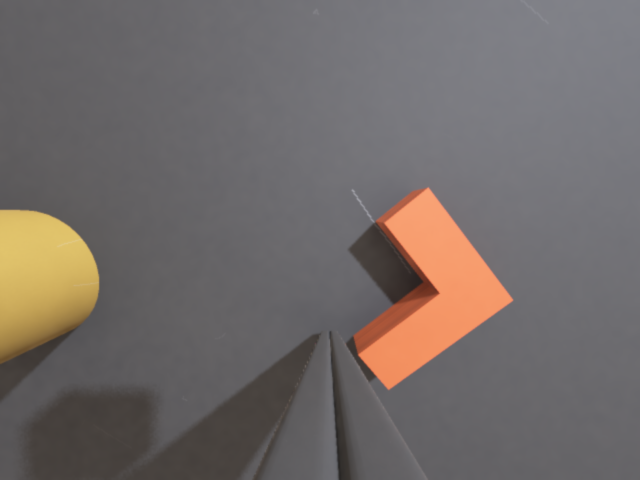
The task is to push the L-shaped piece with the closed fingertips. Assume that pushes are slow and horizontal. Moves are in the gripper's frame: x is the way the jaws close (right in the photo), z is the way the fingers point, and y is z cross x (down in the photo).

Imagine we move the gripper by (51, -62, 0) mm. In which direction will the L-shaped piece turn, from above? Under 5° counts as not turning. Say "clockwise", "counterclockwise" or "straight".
clockwise

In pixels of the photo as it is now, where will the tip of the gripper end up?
(428, 225)

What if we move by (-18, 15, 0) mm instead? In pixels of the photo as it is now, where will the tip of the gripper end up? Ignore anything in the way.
(297, 362)

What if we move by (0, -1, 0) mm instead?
(329, 335)
